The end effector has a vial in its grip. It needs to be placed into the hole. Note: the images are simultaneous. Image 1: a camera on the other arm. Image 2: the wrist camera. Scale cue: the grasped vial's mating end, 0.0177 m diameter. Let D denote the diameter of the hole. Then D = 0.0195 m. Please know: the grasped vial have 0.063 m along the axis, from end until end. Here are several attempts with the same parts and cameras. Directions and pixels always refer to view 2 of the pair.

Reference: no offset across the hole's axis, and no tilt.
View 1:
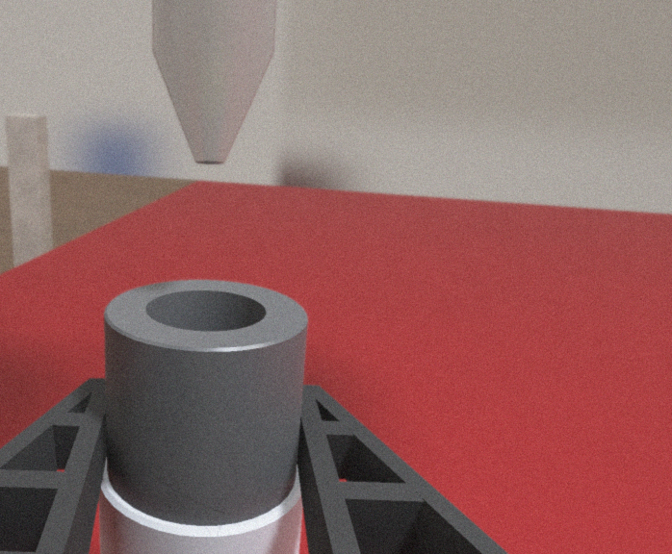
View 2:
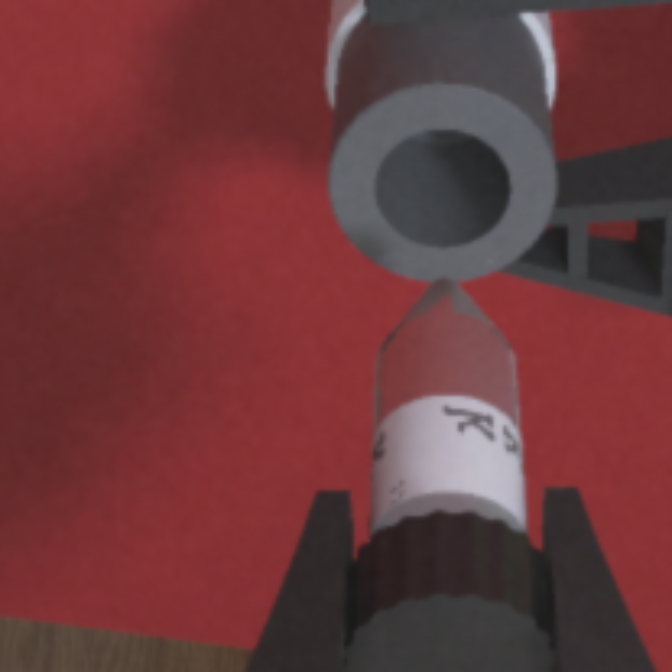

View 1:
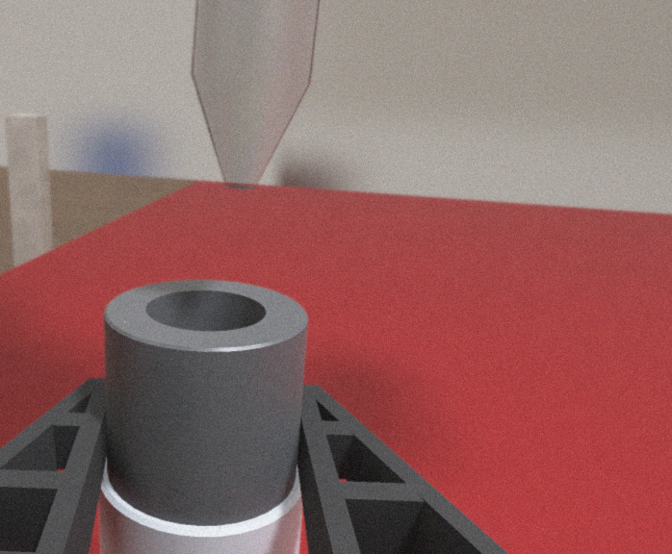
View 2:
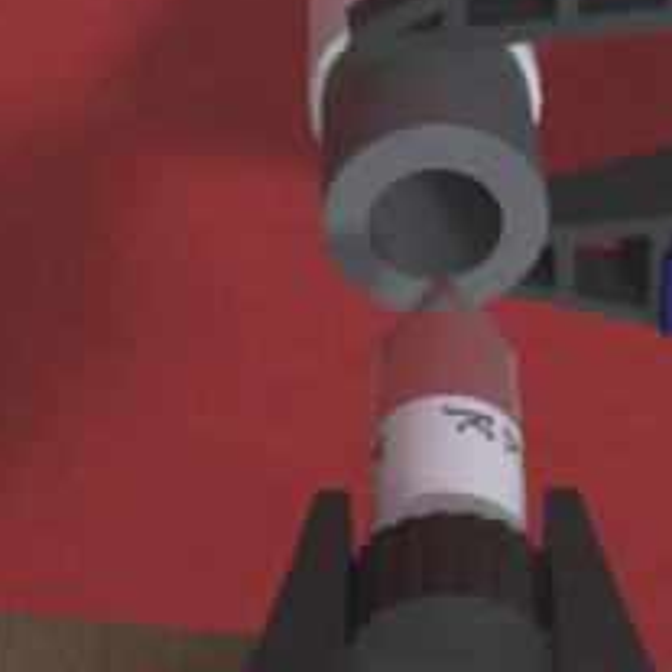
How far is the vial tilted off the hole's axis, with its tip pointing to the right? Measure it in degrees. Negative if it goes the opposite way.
+2.4
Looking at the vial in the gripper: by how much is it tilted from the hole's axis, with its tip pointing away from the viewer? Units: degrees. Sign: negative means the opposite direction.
+3.1
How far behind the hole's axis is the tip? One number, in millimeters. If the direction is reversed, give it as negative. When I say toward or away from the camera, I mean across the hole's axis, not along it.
-5
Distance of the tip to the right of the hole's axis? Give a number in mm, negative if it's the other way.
0
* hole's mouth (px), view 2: [435, 226]
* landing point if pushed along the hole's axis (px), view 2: [436, 198]
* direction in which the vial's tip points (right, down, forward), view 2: [-0.02, -0.75, 0.66]

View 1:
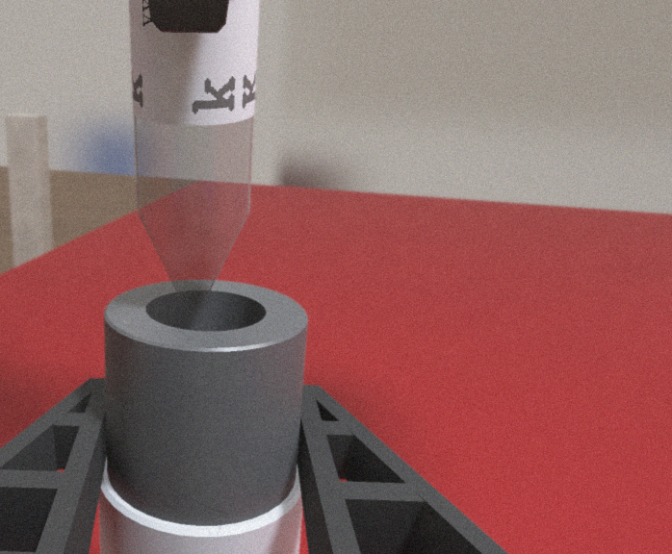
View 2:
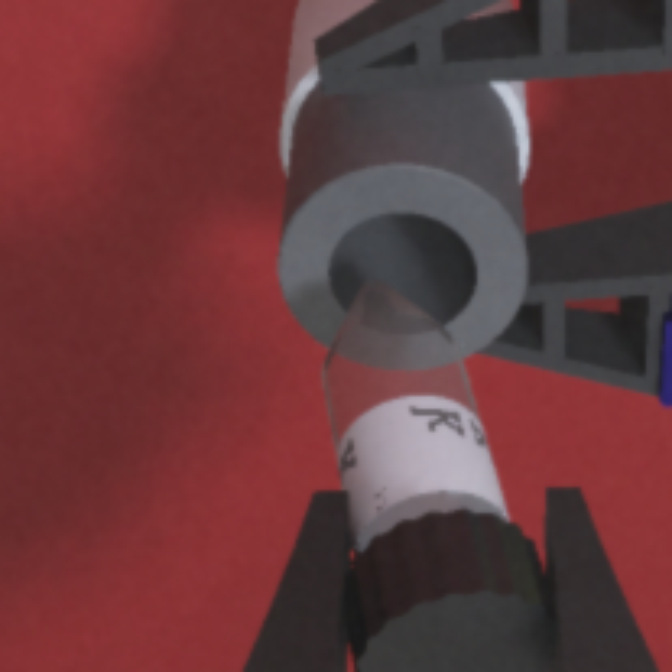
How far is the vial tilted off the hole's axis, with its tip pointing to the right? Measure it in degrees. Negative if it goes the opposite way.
-9.5
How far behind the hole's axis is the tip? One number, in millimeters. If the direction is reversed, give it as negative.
+3
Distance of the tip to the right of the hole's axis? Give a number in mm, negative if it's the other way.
-4
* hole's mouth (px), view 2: [403, 276]
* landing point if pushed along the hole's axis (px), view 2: [374, 291]
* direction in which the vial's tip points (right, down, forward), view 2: [-0.19, -0.74, 0.64]

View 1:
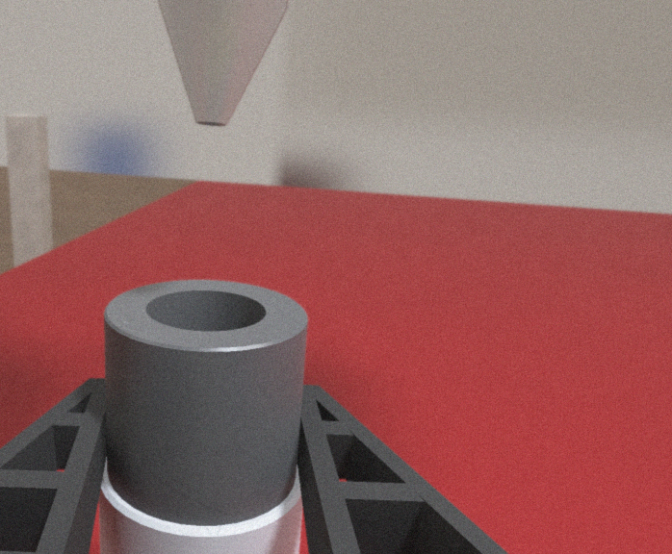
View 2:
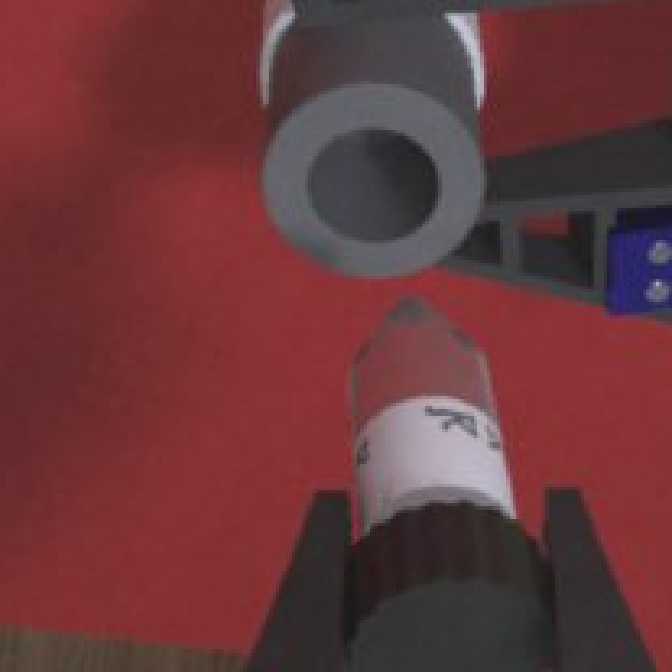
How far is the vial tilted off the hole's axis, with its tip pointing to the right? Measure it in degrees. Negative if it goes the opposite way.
-2.9
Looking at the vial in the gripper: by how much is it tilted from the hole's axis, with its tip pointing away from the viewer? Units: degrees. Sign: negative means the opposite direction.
+3.7
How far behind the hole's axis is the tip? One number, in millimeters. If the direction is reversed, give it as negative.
0
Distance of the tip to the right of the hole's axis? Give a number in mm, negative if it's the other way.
+5
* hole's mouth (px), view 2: [373, 187]
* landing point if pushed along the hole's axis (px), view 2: [404, 185]
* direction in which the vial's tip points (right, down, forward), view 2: [-0.10, -0.70, 0.71]

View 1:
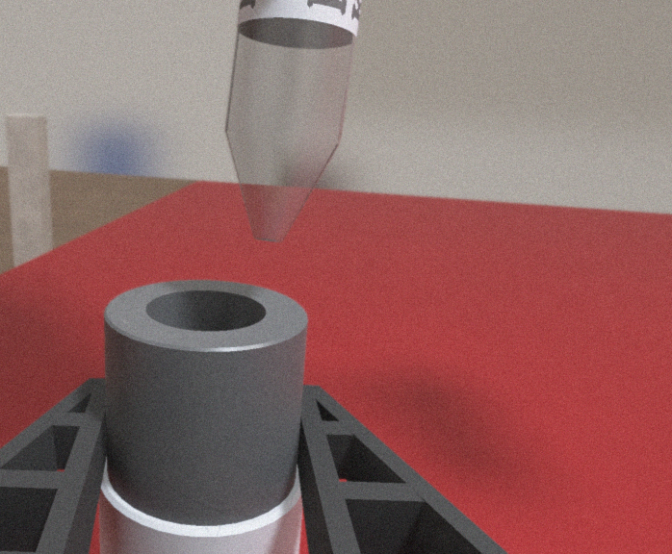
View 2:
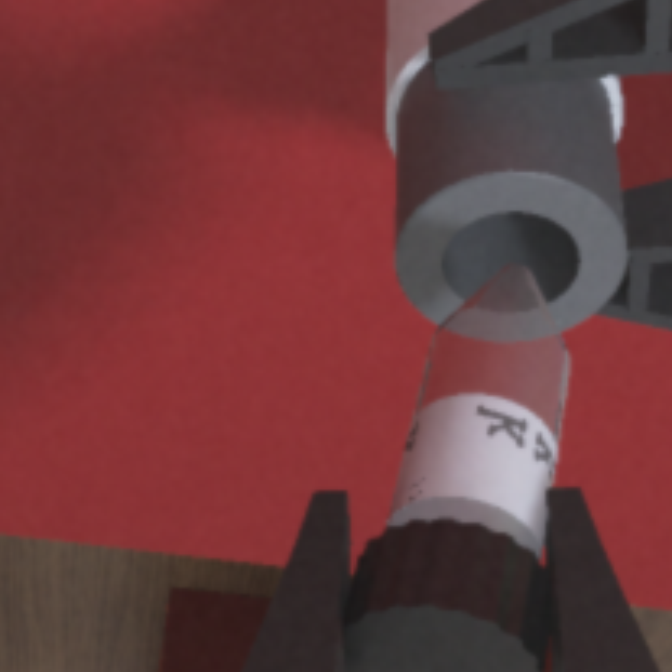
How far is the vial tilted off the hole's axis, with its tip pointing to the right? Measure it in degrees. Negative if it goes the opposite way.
+9.4
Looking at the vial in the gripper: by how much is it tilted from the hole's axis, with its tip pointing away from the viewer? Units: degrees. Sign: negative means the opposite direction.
+5.6
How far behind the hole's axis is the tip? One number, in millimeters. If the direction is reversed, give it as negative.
-9
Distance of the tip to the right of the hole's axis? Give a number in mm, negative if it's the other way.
+1
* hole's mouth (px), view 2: [511, 264]
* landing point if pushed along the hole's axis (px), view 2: [512, 213]
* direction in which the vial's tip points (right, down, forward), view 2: [0.15, -0.78, 0.60]
